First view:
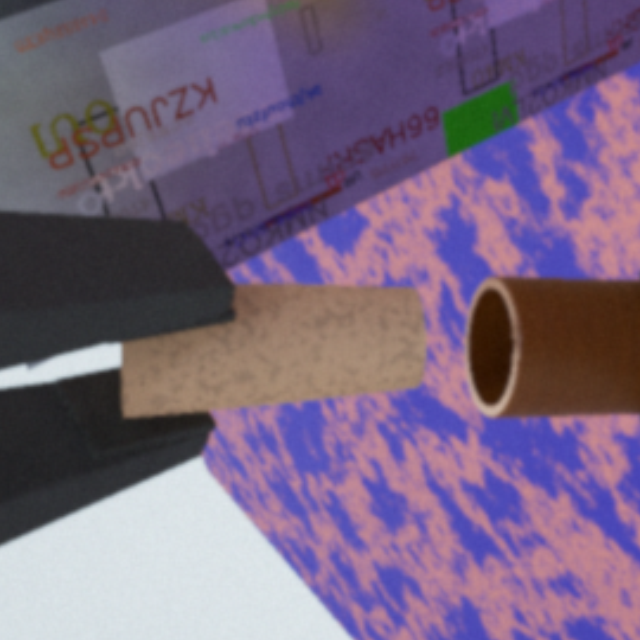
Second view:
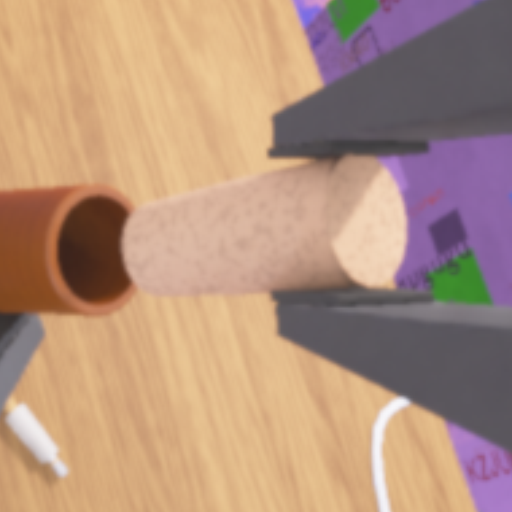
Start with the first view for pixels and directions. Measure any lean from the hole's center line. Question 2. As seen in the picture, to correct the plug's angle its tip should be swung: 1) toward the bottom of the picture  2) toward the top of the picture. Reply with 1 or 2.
1

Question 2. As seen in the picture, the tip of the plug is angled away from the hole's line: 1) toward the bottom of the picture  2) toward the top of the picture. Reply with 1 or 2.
2

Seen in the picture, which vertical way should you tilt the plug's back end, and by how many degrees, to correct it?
Up, 2.7°

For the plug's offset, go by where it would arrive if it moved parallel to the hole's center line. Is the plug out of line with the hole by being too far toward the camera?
No

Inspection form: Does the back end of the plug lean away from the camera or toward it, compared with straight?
The back end leans 5.4° away from the camera.

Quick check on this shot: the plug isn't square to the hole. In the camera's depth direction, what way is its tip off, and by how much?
Toward the camera, 5.4°

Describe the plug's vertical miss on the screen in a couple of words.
Too far up
